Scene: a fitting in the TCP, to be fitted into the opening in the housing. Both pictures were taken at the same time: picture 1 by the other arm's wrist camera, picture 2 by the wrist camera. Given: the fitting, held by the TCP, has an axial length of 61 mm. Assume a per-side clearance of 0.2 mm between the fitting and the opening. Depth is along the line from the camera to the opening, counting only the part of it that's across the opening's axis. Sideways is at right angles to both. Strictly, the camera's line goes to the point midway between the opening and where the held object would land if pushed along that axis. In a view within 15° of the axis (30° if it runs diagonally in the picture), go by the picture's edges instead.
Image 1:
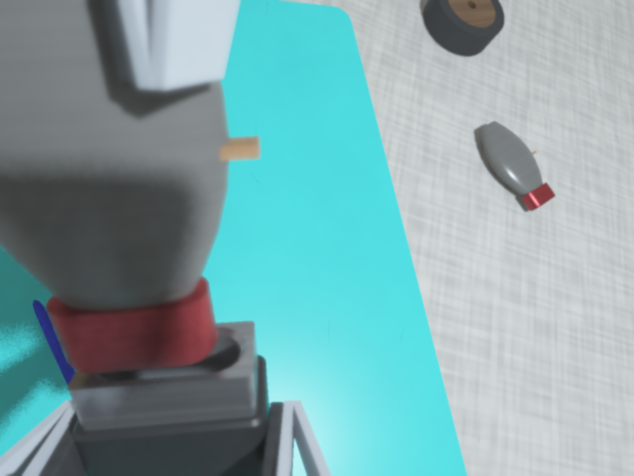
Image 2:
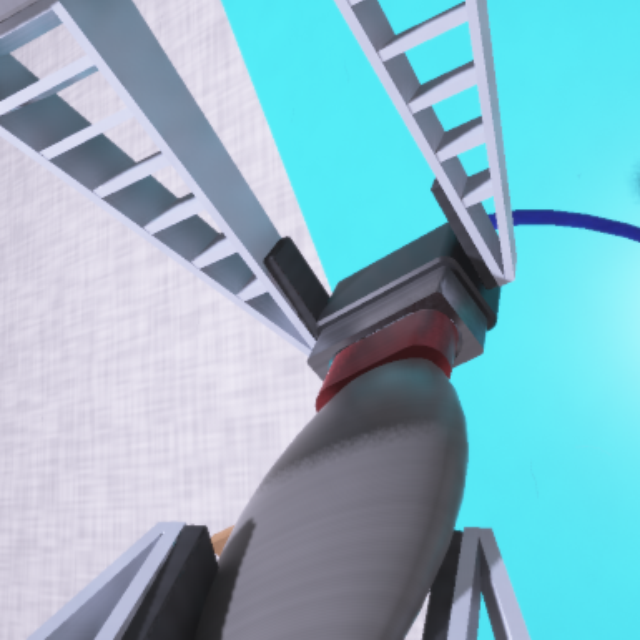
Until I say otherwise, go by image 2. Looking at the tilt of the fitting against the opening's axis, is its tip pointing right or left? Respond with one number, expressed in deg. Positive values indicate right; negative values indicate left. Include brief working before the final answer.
Tip at (395, 349)
30 mm back along its center line: (350, 488)
If it were straight, that would be at (347, 493)
The difference has a component of 1.5 px right
At about 8.37 px/mm, that's 1.5 / 8.37 = 0.2 mm
Its rear end leans asin(0.2 / 30) = 0° that way
Answer: 0
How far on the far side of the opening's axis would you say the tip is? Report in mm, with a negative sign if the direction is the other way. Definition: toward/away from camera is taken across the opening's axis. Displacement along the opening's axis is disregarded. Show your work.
Image 2: tip at (395, 349), opening at (394, 356)
Image 1: tip at (145, 349), opening at (170, 351)
Let g be the gap along the axis, d the offset away from image 2's camera, and s the offset to the right in image 2
s ≈ -0.2 mm
In image 2 it looks -1.1 mm out along the axis: 0.61 g + 0.79 d = -1.1
In image 1 it looks -3.3 mm across the axis (right is positive): 0.93 d - 0.37 s = -3.3
Solving: g = 2.9 mm, d = -3.6 mm
Answer: -3.6
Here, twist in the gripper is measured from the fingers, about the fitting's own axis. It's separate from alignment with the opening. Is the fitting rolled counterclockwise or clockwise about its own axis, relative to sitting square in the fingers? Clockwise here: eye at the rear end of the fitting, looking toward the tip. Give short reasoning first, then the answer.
Across its tip, its midline runs from (380, 329) to (410, 368)
Square in the fingers, that would run from (393, 326) to (397, 370)
So it's rolled about 30° counterclockwise
Answer: counterclockwise
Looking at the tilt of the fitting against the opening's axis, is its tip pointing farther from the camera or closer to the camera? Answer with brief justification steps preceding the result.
Tip at (395, 349)
30 mm back along its center line: (350, 488)
If it were straight, that would be at (347, 493)
The difference has a component of 5.6 px closer to the camera
At about 6.01 px/mm, that's 5.6 / 6.01 = 0.9 mm
Its rear end leans asin(0.9 / 30) = 2° that way, so its tip points farther from the camera
Answer: farther
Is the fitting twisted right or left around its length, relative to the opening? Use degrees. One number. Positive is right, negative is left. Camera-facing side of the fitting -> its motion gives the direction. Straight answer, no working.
1
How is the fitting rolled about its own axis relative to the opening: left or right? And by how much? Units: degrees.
1° right
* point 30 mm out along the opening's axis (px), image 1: (134, 174)
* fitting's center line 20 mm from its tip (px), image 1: (113, 233)
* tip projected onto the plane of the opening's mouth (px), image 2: (399, 338)
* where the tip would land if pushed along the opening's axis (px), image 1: (149, 364)
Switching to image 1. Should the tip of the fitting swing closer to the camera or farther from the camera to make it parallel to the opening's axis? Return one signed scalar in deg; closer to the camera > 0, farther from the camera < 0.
0
